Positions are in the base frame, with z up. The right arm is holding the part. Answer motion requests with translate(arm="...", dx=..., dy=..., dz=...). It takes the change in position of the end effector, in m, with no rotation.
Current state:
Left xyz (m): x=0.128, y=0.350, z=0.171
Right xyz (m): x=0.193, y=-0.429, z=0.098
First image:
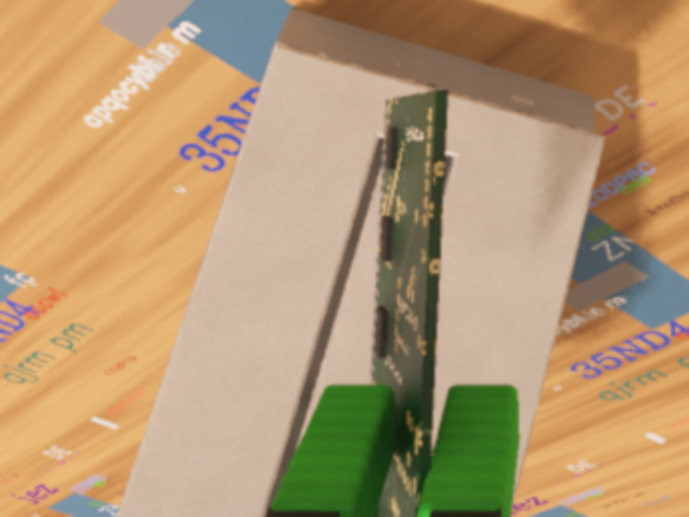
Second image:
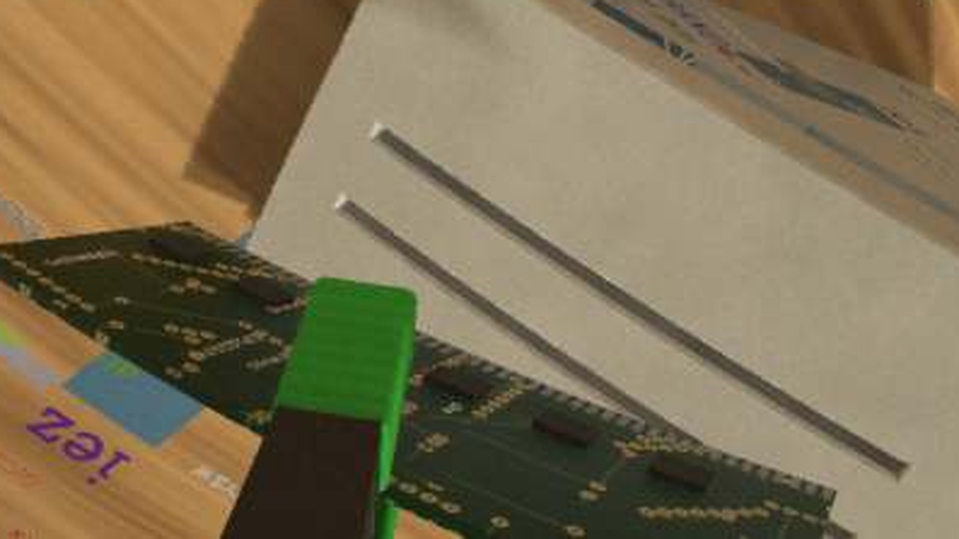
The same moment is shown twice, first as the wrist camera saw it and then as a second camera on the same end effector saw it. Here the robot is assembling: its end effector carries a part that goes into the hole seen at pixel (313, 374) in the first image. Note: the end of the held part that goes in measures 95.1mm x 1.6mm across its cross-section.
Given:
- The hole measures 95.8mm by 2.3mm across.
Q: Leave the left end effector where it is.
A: translate(arm="left", dx=0.000, dy=0.000, dz=0.000)
